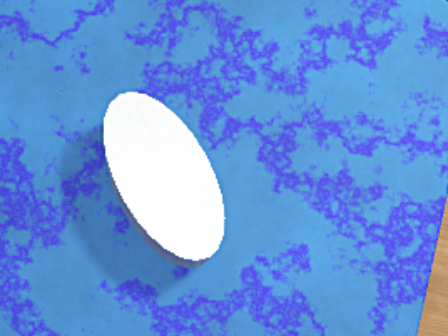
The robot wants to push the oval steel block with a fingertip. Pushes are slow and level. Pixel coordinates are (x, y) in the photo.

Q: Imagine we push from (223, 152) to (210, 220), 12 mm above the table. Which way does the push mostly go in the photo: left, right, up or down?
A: down

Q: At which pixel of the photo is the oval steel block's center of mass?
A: (162, 183)

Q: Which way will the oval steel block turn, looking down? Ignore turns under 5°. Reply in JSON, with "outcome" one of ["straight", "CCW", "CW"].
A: {"outcome": "CW"}
